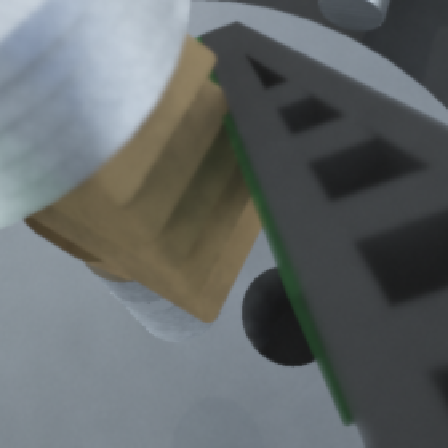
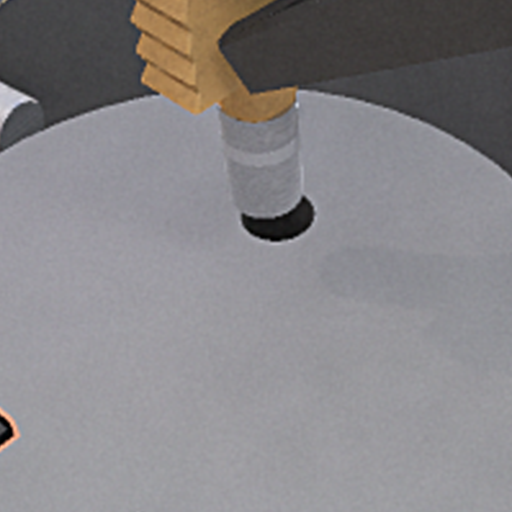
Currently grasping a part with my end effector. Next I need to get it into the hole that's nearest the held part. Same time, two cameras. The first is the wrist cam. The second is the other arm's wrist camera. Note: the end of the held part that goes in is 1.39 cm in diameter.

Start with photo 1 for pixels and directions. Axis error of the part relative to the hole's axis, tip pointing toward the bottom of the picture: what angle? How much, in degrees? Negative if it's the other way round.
0

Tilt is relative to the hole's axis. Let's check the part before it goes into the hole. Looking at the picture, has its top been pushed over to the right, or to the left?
Right

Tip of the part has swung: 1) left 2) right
1

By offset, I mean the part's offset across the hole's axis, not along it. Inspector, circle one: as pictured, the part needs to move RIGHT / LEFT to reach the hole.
Right

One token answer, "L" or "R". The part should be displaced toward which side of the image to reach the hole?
R

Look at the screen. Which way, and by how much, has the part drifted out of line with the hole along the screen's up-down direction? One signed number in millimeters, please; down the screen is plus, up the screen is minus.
+1.0 mm
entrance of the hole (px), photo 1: (288, 313)
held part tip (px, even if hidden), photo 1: (178, 291)
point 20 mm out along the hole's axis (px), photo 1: (259, 266)
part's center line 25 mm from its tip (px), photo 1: (121, 215)
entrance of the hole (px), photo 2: (277, 214)
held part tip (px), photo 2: (266, 193)
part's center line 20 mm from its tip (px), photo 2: (257, 109)
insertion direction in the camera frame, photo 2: [-0.01, 0.62, 0.79]
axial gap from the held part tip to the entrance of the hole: 18.1 mm
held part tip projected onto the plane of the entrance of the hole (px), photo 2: (272, 259)
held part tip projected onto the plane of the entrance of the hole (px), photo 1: (213, 330)
